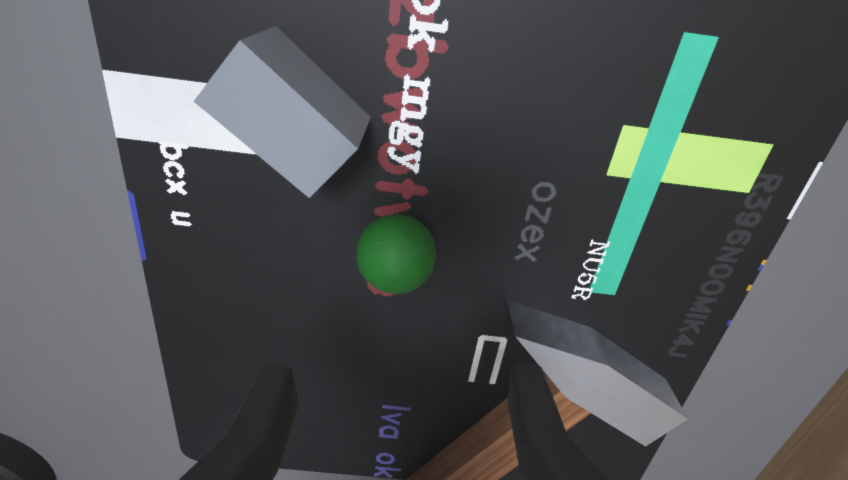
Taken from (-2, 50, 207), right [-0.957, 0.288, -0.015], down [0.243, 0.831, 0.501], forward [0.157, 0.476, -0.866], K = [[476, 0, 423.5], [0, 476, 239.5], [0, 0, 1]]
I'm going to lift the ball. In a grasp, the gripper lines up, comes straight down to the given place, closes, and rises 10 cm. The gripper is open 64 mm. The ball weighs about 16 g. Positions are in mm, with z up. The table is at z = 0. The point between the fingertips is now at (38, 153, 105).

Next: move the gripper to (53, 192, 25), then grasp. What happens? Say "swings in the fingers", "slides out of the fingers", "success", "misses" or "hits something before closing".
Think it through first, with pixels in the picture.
Open fingertips: (342, 321) and (472, 321)
Their height above the table: 25 mm
Way in: clear.
Between the pads: nothing. They close 9 mm to the side of it.
Answer: misses

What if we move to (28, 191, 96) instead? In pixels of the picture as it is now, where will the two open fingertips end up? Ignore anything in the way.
(372, 435) and (554, 435)

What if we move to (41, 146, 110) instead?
(272, 383) and (496, 383)

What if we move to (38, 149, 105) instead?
(289, 377) and (506, 377)

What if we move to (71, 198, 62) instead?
(293, 396) and (440, 396)
